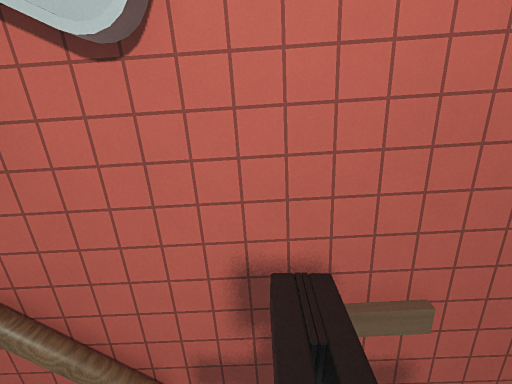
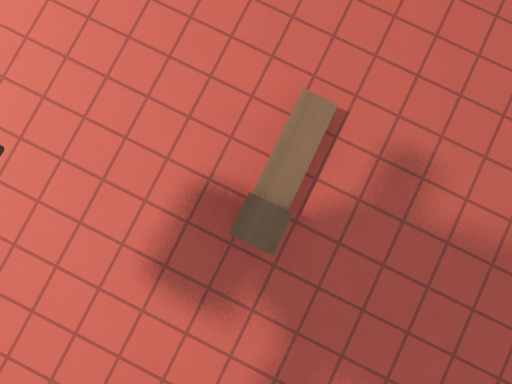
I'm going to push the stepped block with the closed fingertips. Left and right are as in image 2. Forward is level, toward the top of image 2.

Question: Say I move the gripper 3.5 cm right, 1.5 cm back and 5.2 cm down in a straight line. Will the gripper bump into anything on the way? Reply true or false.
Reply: false
